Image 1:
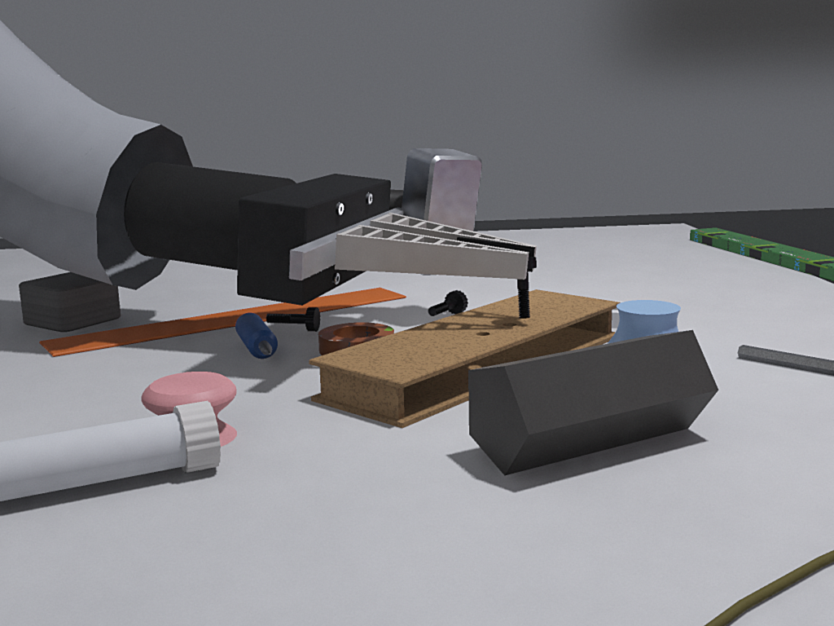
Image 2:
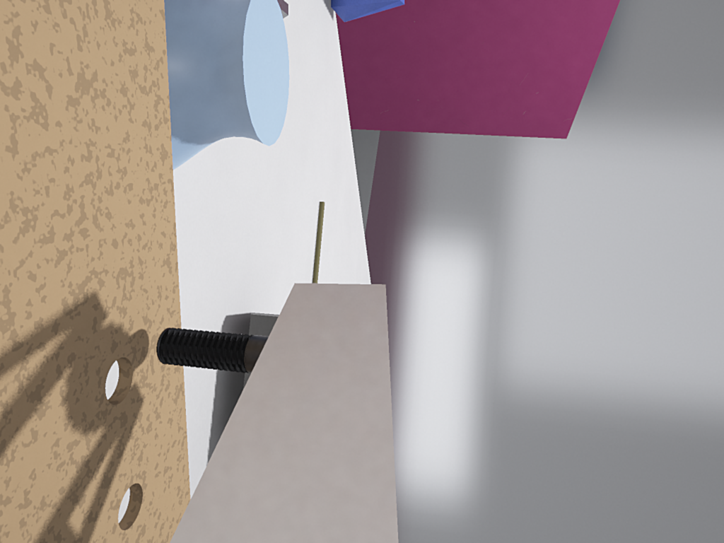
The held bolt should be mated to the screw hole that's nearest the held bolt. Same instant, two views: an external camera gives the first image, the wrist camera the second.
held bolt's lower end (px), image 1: (524, 317)
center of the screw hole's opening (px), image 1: (509, 324)
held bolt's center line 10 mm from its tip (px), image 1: (523, 294)
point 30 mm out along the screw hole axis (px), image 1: (509, 254)
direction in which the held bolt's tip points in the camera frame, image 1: [0.06, 0.99, 0.14]
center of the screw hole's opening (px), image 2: (119, 380)
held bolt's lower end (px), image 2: (166, 345)
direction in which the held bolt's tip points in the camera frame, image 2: [-0.97, -0.06, 0.22]
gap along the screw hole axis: 3.3 mm
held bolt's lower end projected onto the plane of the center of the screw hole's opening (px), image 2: (143, 343)
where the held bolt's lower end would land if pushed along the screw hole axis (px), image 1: (524, 325)
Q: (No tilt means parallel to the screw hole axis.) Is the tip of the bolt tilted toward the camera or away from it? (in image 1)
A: toward
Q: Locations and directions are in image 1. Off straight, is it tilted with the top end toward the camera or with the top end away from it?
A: Top away
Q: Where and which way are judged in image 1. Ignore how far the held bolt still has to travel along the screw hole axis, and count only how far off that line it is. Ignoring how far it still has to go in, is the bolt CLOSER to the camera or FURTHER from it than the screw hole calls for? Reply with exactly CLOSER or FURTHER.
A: CLOSER
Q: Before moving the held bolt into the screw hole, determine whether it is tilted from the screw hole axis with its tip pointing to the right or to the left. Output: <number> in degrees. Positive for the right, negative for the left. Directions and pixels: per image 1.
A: 2.8
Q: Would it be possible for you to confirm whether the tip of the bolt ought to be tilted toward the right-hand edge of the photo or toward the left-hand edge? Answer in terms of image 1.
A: It ought to be tilted toward the left-hand edge.
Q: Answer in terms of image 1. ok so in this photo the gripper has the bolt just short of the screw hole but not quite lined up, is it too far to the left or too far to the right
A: too far to the right
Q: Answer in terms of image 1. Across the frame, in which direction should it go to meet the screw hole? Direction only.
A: left
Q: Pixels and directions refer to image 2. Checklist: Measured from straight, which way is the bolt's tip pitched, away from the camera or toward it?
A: The tip is pitched 6.0° away from the camera.
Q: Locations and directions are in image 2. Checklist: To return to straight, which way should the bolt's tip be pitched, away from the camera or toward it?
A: The tip should be pitched 6.0° toward the camera.
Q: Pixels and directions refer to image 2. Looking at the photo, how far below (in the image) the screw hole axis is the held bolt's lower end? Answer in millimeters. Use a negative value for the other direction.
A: -5.0
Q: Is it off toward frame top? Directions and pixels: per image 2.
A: Yes
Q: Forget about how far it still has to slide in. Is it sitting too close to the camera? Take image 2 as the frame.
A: No
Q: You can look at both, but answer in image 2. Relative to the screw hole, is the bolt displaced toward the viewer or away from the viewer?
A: Away from the viewer
